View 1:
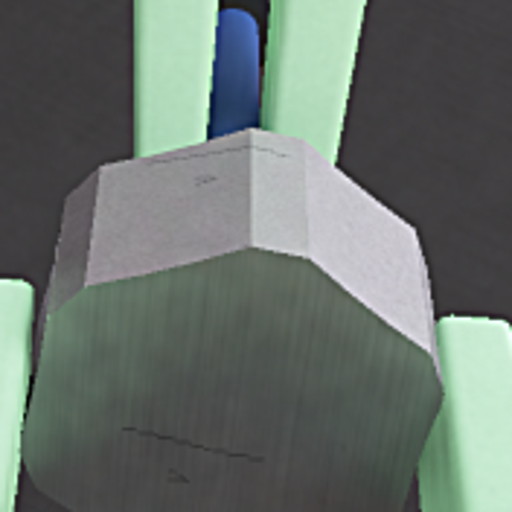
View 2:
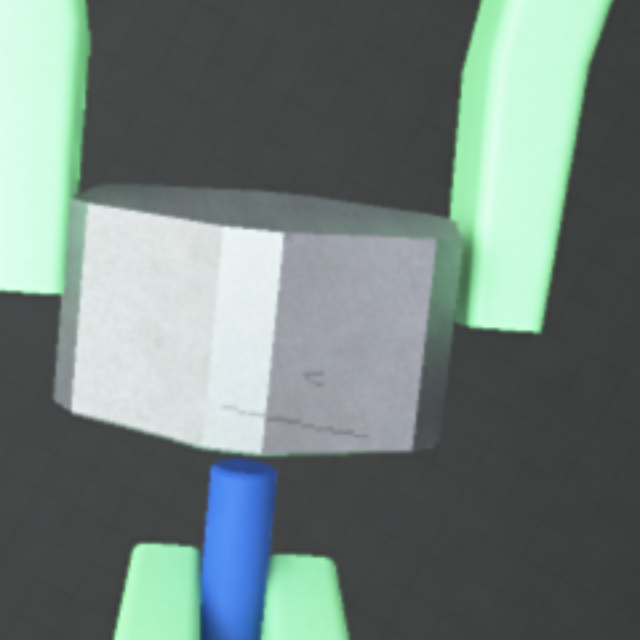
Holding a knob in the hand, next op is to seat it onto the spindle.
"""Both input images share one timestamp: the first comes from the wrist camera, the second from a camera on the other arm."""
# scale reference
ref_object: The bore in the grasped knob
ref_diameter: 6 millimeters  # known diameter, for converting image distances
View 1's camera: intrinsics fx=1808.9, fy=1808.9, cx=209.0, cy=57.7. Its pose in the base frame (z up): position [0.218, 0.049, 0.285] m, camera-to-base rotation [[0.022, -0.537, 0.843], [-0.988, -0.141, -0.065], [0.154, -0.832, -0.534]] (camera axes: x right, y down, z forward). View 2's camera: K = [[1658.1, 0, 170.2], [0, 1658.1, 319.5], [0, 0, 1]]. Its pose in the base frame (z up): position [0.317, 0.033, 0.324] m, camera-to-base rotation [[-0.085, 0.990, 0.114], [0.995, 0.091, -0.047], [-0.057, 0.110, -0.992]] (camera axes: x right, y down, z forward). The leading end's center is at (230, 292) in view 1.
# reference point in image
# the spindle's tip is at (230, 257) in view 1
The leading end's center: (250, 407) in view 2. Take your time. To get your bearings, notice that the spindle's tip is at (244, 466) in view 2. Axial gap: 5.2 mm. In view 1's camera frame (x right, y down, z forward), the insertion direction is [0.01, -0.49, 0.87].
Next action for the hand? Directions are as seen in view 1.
It's lined up and straight, so slide it straight on.
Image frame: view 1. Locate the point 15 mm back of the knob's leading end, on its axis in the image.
(228, 406)
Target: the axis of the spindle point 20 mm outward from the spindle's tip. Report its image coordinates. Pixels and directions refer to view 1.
(230, 404)
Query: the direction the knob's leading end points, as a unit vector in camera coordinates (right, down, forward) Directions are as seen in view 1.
[0.02, -0.49, 0.87]
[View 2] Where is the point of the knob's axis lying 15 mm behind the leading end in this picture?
(267, 233)
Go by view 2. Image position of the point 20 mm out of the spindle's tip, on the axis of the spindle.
(266, 236)
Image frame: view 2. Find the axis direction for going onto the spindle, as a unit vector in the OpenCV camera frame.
[-0.08, 0.98, 0.17]
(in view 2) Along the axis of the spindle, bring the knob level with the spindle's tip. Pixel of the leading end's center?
(244, 466)
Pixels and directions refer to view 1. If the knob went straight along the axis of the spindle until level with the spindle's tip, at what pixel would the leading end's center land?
(230, 257)
